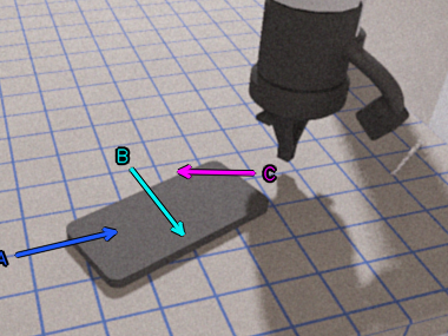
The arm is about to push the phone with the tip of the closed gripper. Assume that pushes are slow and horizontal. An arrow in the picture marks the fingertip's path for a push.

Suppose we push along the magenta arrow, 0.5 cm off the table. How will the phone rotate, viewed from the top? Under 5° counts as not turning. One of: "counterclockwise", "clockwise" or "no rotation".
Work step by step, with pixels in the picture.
The push goes from (253, 173) to (179, 171).
In the picture, it goes mostly left.
The center of mass is at (170, 217).
The push's line passes above the center of mass.
Pushing left, above the center of mass, turns it counterclockwise.
Answer: counterclockwise
